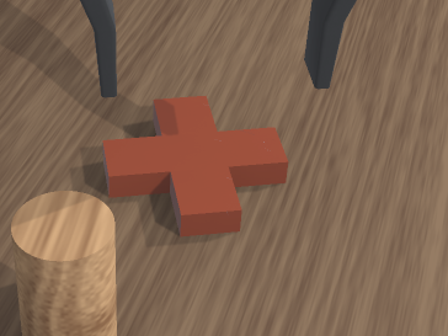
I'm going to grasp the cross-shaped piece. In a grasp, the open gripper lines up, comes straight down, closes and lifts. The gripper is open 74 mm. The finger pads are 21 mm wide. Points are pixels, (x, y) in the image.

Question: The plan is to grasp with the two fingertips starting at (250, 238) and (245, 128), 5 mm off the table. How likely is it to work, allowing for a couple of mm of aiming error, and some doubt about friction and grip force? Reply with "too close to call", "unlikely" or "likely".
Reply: too close to call
